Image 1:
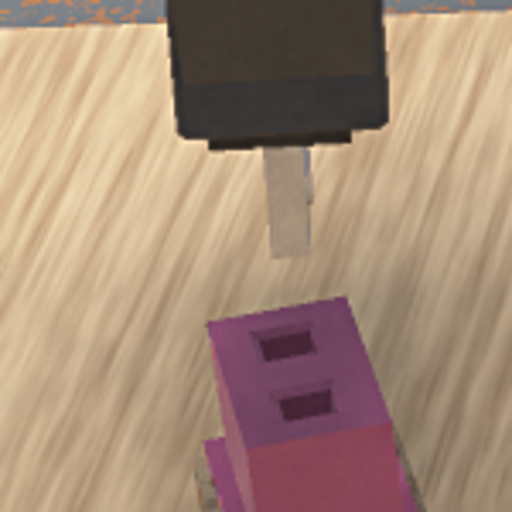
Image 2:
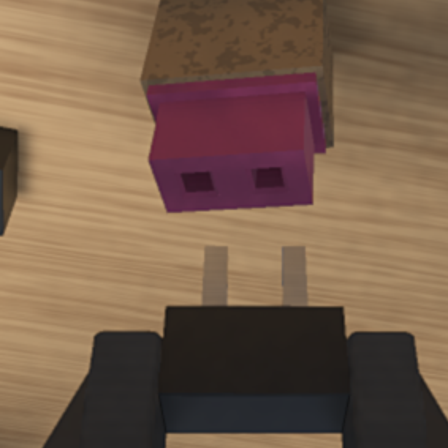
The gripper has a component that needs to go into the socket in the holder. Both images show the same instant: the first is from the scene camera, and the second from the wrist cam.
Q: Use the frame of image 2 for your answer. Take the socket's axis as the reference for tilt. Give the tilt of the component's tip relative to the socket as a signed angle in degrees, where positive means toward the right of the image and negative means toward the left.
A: -4°
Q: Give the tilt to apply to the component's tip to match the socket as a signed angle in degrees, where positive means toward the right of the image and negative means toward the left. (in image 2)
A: +4°
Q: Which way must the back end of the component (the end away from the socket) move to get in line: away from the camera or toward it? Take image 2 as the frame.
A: Toward it
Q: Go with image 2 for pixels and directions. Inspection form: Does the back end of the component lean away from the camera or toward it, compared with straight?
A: The back end leans 3° away from the camera.
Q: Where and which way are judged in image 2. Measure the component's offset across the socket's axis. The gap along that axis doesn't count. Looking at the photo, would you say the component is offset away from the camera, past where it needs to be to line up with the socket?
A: Yes
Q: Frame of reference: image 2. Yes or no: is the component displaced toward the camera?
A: No
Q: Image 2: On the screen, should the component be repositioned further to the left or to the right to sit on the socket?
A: It should be repositioned further to the left.
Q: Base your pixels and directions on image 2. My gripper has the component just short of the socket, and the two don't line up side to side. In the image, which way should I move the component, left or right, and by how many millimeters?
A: Left, 4.8 mm
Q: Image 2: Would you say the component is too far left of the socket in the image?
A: No
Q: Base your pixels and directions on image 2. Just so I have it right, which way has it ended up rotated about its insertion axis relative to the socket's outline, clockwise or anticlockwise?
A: Clockwise
